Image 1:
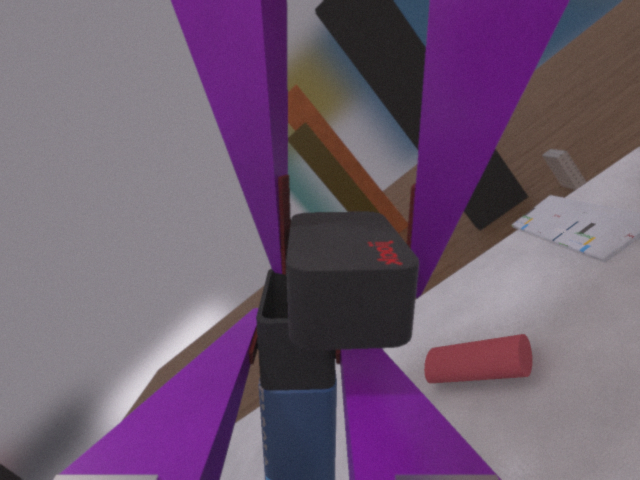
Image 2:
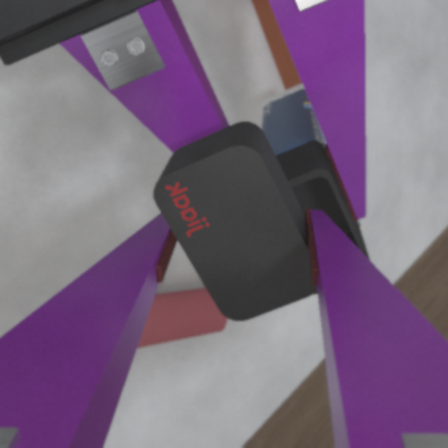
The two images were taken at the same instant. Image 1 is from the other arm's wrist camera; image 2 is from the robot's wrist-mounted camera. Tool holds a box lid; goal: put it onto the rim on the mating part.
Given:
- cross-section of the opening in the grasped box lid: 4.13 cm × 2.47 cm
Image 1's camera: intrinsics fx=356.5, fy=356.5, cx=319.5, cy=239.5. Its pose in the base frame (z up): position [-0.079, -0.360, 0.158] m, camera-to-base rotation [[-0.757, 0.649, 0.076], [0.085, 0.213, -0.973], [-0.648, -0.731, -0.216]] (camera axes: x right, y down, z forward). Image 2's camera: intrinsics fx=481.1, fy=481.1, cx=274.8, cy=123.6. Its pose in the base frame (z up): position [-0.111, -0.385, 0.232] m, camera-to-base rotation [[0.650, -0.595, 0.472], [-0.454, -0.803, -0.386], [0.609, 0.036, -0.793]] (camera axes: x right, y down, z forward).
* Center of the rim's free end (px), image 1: (297, 290)
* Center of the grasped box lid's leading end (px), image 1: (342, 299)
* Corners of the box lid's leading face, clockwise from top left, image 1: (293, 267), (377, 265), (418, 348), (288, 352)
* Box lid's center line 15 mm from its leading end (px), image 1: (343, 246)
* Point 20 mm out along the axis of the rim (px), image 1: (296, 233)
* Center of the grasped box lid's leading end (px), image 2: (244, 203)
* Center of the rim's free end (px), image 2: (316, 234)
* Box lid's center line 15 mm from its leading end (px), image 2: (240, 231)
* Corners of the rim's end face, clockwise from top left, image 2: (253, 194), (326, 165), (375, 272), (306, 298)
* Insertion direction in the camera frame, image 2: [0.00, -0.32, 0.95]
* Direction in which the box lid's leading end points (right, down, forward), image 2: [0.00, -0.31, 0.95]
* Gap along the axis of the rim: 8.5 mm
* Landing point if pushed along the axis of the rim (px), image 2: (246, 189)
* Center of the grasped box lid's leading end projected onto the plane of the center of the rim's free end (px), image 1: (342, 326)
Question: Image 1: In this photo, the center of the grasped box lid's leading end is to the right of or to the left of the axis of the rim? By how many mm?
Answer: Right, 13.4 mm
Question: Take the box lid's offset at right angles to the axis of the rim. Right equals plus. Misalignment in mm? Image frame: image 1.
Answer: 13.4 mm
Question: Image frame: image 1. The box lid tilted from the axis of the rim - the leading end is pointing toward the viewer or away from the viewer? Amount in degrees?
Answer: Away, 1°
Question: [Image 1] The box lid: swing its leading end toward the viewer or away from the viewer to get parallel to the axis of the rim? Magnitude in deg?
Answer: Toward, 1°
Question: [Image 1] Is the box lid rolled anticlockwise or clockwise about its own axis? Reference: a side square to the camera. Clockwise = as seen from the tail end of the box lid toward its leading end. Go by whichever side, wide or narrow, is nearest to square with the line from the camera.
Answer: Anticlockwise
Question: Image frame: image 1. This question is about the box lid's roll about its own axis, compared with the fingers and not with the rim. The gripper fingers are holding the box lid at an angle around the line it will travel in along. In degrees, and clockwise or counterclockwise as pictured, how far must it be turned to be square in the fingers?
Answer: 26 degrees, clockwise
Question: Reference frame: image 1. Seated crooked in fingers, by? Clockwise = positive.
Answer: -26°
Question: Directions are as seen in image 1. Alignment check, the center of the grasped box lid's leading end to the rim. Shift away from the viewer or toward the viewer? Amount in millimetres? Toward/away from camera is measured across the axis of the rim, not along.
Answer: Away, 21.9 mm
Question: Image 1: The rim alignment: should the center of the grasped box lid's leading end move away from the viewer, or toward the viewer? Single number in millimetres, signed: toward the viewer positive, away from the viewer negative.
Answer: -21.9
